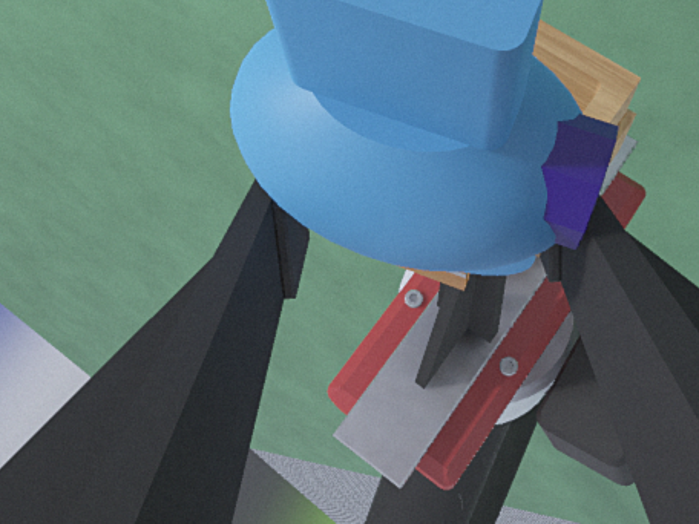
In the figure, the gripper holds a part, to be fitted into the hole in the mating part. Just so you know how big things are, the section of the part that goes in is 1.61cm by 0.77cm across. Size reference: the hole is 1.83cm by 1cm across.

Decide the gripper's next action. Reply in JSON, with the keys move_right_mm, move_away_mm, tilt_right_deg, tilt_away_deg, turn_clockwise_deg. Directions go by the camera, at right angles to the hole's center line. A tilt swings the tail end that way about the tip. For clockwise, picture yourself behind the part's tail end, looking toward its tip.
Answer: {"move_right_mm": 14.1, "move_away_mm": 30.3, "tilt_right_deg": 0, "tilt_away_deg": 0, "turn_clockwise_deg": 15}
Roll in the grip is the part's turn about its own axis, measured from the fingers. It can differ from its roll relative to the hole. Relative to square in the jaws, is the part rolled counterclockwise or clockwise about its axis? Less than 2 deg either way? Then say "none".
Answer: Clockwise
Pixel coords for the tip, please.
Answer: (418, 246)
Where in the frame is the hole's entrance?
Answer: (535, 76)
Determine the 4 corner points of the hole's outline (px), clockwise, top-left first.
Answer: (504, 24), (603, 83), (569, 131), (468, 69)
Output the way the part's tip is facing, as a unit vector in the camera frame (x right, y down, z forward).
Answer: [0.01, 0.41, 0.91]
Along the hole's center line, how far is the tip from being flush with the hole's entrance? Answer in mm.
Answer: 2.9 mm
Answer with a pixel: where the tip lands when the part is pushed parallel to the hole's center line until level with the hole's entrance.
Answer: (418, 252)
